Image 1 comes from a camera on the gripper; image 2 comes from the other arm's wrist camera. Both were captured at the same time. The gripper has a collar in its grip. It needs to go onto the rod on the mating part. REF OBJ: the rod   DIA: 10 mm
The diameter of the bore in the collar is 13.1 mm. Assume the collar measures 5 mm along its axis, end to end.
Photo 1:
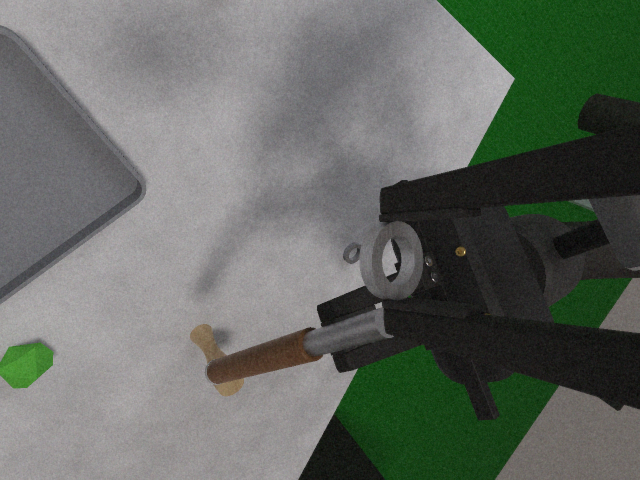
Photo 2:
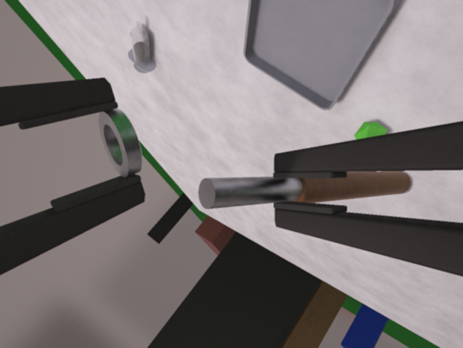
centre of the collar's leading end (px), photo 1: (385, 260)
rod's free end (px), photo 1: (386, 322)
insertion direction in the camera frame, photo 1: [-0.59, 0.35, 0.73]
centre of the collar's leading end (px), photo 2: (127, 141)
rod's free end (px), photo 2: (206, 193)
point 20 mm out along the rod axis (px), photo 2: (146, 196)
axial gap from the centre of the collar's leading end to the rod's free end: 20.5 mm
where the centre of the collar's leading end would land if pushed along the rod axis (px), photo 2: (185, 144)
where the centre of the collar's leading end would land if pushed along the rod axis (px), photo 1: (338, 280)

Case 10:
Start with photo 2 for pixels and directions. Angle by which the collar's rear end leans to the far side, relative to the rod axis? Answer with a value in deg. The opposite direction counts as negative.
1

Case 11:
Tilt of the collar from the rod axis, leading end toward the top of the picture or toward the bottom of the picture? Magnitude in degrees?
19° up

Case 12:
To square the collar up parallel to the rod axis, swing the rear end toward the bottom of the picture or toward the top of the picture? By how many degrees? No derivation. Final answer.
19° up

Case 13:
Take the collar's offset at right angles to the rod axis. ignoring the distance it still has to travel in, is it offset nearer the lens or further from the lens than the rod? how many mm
further from the lens, 14.0 mm

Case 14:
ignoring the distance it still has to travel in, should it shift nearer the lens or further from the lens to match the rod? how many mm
nearer the lens, 14.0 mm

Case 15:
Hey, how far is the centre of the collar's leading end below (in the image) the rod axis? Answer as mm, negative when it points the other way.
-16.5

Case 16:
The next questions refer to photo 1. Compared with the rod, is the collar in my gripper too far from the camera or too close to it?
It's too close to the camera.

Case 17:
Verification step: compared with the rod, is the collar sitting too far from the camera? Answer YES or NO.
NO
